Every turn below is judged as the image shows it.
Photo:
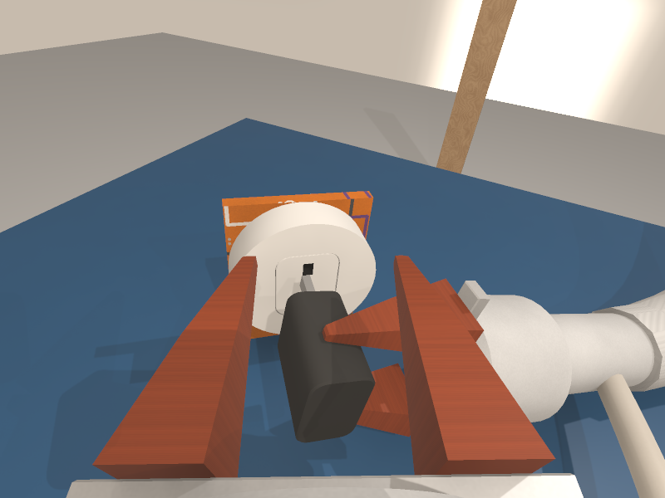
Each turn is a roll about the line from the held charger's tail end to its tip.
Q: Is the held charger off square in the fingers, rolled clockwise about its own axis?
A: No
